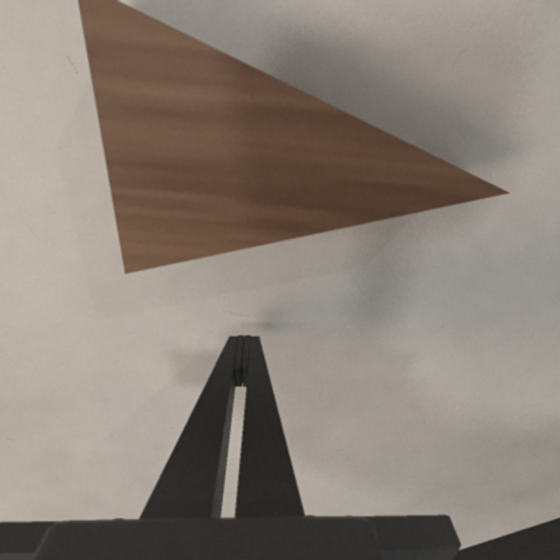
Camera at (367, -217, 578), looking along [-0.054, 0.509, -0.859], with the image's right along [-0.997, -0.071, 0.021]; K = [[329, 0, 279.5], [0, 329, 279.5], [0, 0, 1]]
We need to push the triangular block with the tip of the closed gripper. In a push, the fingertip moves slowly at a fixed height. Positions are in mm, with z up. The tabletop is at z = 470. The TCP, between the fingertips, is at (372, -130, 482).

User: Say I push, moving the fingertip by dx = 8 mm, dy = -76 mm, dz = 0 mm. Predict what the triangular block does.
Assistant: It slides, and turns clockwise by about 25° (seen from above).

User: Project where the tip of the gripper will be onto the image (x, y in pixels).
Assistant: (218, 126)

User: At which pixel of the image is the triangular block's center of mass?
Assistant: (250, 159)

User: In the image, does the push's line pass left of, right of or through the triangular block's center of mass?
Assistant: Left of it

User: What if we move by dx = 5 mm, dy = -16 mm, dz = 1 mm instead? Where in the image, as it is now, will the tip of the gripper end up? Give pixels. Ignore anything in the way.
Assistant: (230, 310)

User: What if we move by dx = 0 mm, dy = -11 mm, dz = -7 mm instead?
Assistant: (246, 310)

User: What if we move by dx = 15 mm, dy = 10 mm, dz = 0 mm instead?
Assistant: (207, 361)
